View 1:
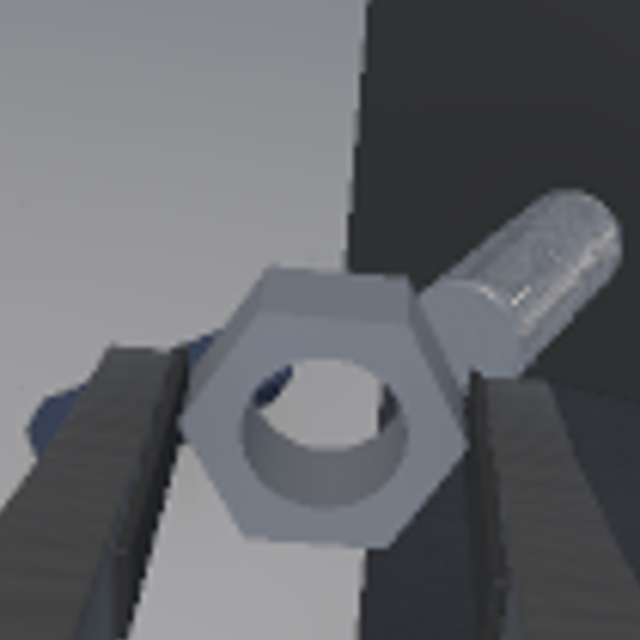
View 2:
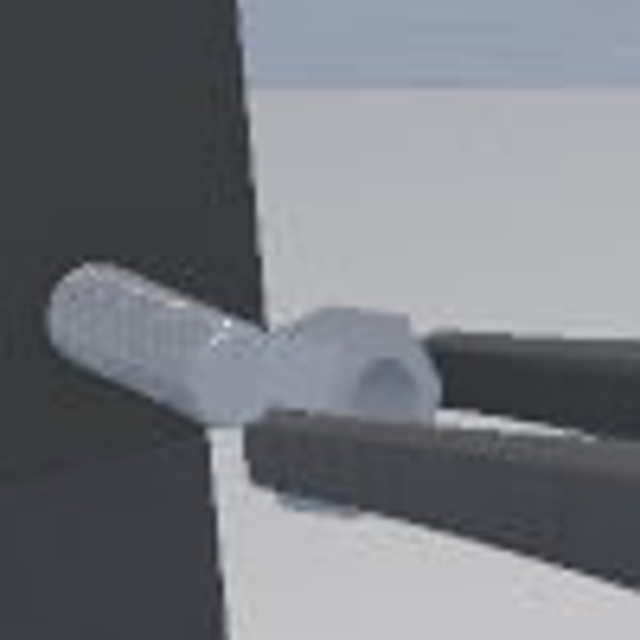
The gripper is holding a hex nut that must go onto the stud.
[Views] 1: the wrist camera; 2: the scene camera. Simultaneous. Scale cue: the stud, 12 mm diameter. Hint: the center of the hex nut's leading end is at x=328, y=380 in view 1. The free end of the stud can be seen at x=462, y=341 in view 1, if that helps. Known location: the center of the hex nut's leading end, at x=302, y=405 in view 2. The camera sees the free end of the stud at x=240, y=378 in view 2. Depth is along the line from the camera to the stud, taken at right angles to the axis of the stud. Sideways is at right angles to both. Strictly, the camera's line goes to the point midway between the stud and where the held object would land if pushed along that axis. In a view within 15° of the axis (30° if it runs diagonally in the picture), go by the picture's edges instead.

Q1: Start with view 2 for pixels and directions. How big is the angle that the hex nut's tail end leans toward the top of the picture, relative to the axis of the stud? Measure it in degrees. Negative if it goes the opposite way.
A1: 13
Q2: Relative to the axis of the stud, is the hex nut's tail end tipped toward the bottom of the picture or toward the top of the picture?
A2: Up
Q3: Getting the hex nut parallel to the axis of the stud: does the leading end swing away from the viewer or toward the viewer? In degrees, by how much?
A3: 20 degrees away
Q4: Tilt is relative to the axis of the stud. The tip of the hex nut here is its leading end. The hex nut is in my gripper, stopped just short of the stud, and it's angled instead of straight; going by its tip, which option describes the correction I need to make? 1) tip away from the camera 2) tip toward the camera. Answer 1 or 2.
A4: 1
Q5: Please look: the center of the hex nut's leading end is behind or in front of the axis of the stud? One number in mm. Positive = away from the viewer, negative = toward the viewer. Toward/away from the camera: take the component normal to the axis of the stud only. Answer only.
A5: -5.1
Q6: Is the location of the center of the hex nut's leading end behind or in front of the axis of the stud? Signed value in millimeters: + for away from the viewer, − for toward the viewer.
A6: -5.1
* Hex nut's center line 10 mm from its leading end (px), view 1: x=324, y=434
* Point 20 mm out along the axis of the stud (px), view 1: x=376, y=420
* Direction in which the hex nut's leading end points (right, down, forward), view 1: [-0.01, -0.41, 0.91]
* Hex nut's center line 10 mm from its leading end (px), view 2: x=380, y=417
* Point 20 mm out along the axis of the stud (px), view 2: x=334, y=421
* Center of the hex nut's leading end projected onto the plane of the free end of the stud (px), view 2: x=204, y=361
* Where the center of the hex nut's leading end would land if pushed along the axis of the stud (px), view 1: x=425, y=301
